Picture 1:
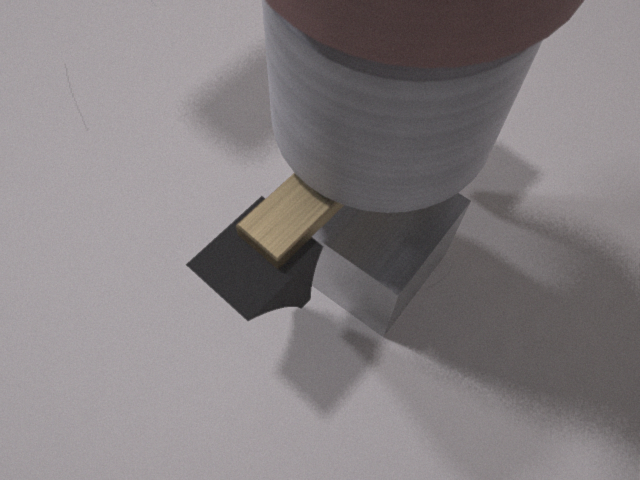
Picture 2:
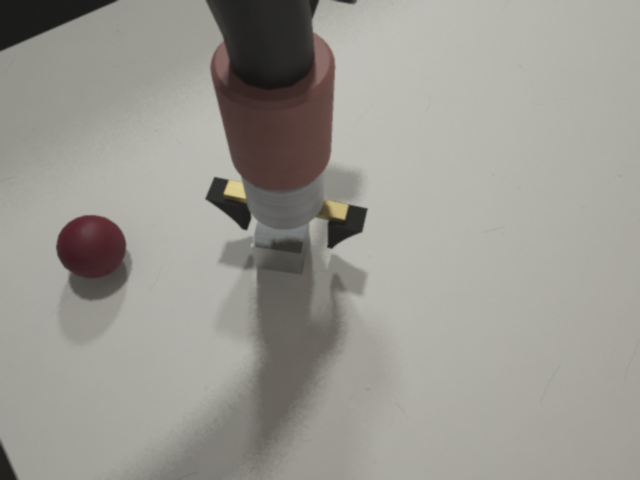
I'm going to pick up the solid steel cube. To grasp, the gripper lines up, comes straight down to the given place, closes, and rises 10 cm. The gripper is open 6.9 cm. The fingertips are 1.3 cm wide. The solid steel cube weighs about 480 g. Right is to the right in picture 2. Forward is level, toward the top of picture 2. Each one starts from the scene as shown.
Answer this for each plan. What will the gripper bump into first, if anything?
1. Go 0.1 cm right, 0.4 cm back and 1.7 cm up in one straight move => Nothing
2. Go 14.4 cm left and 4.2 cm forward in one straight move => The solid steel cube
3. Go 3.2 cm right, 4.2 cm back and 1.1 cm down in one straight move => The solid steel cube
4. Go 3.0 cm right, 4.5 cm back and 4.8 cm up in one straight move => The solid steel cube
